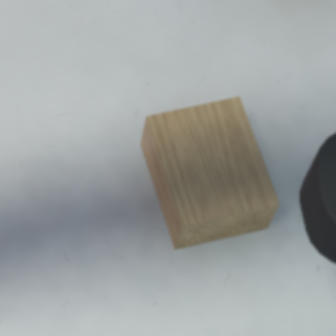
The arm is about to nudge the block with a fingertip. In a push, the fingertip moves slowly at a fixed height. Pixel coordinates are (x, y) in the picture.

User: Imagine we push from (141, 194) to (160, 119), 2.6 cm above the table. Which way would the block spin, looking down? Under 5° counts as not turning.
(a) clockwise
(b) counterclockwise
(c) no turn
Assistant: a

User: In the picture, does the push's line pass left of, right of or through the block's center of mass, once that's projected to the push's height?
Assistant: Left of it

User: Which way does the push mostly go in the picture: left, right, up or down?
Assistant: up
